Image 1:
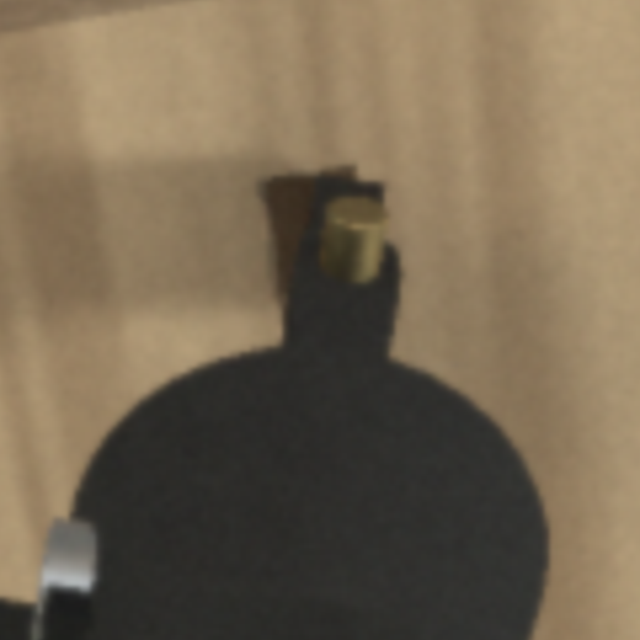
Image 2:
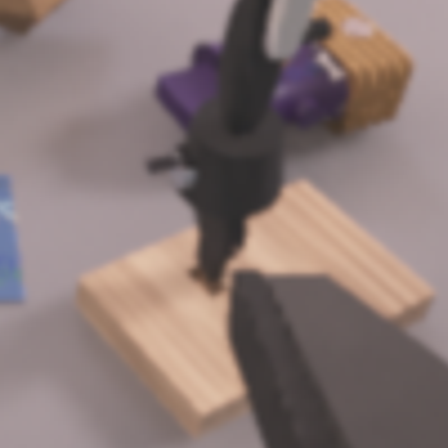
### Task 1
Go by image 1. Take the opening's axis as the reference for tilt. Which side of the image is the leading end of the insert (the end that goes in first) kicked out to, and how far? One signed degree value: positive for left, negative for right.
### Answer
-5°
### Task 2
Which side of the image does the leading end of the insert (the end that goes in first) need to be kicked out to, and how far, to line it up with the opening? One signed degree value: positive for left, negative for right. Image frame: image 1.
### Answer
5°
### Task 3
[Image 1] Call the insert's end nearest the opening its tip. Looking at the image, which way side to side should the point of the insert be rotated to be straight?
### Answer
Left
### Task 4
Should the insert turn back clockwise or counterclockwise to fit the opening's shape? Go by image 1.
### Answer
counterclockwise
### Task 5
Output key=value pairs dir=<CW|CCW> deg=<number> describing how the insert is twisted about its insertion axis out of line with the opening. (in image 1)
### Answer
dir=CW deg=16
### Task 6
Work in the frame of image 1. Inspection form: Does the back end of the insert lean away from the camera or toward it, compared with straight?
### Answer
The back end leans 3° away from the camera.
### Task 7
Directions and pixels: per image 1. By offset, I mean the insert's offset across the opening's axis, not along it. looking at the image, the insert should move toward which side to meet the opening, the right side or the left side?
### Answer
the left side
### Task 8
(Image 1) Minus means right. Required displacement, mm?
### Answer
1.1 mm
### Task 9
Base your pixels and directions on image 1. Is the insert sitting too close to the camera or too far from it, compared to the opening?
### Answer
Too close
